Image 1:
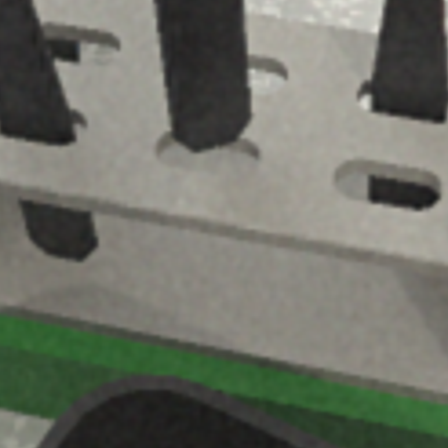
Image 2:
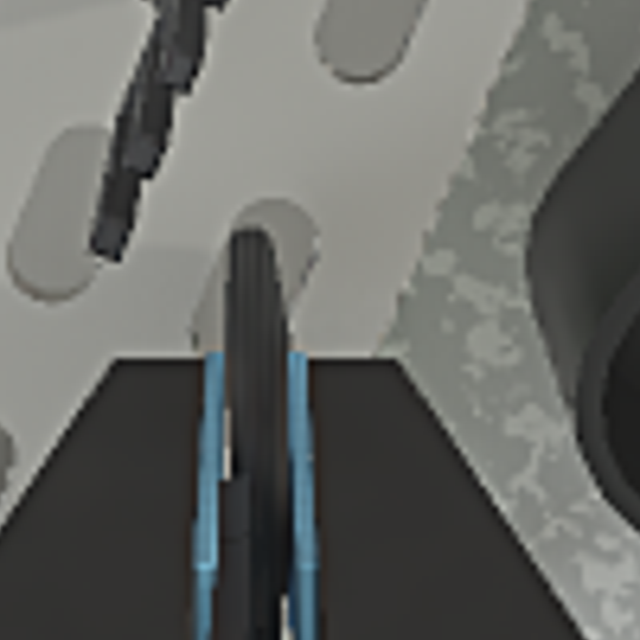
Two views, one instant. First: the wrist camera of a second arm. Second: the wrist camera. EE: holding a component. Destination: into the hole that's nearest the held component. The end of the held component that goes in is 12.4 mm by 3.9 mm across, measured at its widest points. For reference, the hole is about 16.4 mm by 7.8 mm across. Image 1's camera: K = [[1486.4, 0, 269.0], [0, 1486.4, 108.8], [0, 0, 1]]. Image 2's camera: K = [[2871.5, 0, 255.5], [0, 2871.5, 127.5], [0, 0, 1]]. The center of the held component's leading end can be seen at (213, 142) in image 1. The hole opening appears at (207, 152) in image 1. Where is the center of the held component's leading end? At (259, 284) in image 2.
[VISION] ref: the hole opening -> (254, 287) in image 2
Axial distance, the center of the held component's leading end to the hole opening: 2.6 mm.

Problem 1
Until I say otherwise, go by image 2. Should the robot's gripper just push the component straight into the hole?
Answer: Not yet. Twist the component 33° clockwise, as seen from its back end. Then slide it straight in.
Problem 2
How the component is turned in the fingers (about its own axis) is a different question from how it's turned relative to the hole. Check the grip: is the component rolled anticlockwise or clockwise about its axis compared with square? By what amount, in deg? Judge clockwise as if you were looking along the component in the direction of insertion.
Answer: anticlockwise, 10°
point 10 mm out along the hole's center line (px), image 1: (203, 109)
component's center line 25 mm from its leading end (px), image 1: (201, 26)
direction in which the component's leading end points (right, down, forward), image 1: [0.03, 0.65, 0.76]
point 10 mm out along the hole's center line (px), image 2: (254, 320)
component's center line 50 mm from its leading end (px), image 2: (260, 485)
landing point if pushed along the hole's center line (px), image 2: (259, 275)
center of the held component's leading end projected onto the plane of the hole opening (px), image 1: (214, 153)
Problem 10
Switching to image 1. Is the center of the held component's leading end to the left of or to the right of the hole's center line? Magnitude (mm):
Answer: right, 1.0 mm
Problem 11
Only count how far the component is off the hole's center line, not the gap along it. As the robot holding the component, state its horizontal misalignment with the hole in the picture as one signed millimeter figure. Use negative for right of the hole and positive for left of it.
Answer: -1.0 mm
